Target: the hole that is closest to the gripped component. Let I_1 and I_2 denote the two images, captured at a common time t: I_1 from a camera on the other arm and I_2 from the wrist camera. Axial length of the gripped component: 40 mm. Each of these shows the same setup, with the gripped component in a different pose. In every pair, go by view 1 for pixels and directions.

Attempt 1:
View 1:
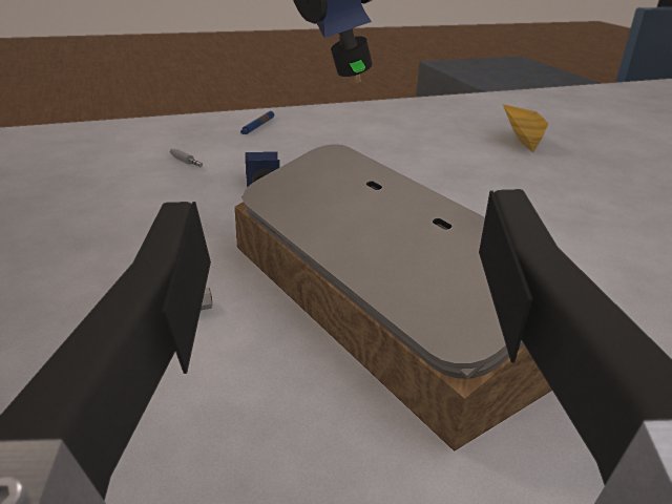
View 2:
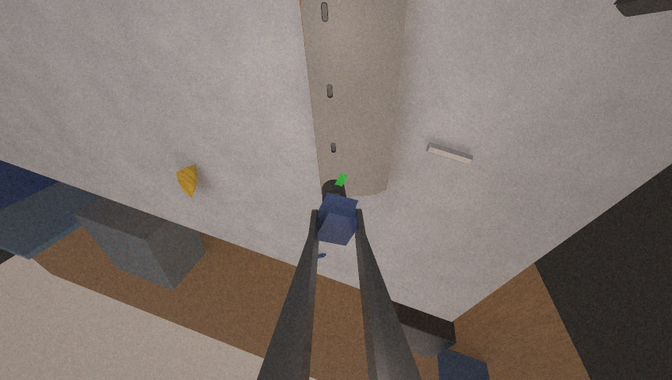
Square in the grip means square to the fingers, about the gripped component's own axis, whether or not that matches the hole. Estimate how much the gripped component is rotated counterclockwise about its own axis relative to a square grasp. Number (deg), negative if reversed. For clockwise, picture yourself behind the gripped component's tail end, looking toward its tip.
-23
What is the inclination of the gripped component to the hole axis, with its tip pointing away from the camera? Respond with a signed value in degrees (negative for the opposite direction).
-1
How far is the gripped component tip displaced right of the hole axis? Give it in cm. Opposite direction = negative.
0.21
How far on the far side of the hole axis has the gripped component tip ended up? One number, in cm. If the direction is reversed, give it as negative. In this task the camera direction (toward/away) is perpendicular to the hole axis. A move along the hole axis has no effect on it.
0.02
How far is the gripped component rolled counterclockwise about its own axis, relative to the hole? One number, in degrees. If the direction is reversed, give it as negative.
-25
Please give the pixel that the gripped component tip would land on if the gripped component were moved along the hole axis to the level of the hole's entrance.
(378, 184)
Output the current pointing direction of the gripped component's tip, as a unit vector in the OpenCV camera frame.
[0.26, 0.74, 0.62]

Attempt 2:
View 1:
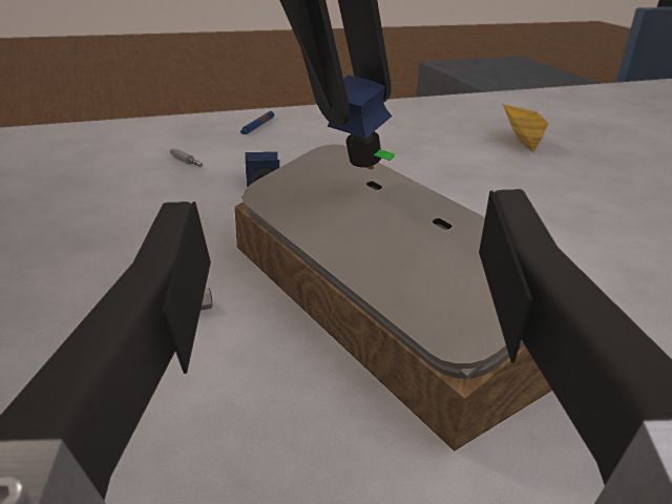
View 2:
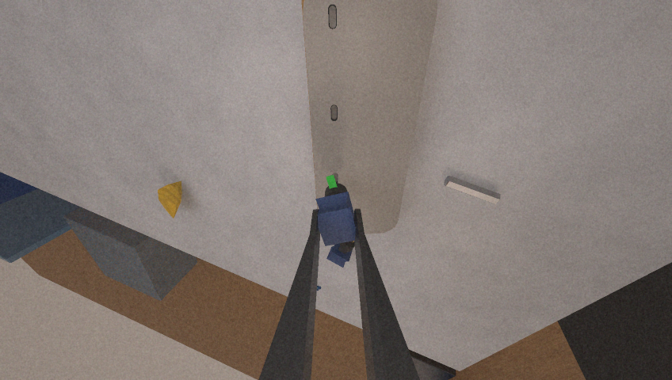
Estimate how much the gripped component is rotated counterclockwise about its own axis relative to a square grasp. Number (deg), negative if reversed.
14
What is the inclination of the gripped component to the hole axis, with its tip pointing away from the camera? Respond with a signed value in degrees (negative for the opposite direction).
3
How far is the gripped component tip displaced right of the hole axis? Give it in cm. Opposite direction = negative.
-0.15
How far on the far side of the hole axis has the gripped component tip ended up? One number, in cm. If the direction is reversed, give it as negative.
0.12
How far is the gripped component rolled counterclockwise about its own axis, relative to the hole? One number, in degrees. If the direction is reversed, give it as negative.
14
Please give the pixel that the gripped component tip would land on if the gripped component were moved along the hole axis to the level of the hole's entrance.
(370, 184)
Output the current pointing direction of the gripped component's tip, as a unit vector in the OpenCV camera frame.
[0.17, 0.71, 0.68]

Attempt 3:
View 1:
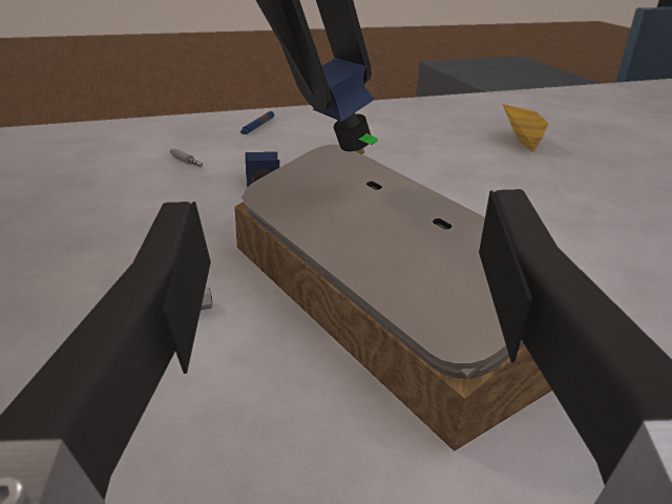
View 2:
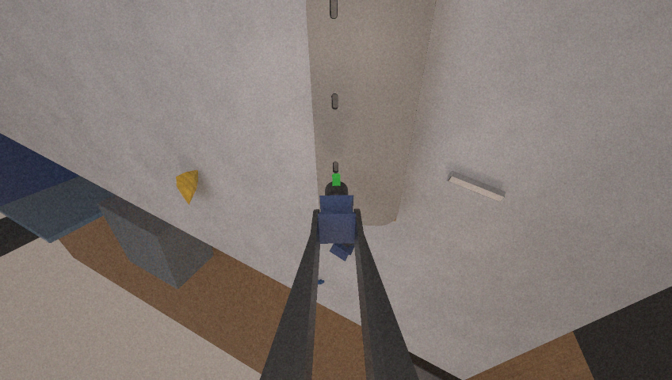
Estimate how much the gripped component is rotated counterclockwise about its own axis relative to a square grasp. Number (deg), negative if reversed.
0
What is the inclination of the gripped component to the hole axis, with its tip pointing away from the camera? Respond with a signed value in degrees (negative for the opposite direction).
1
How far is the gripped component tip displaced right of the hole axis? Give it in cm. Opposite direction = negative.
-0.38
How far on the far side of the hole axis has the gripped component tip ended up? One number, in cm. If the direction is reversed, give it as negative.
0.22
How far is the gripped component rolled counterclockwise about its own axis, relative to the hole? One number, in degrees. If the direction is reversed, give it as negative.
0
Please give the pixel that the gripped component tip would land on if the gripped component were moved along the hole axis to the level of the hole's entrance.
(366, 184)
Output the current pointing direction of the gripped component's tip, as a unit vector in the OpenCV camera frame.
[0.30, 0.72, 0.63]
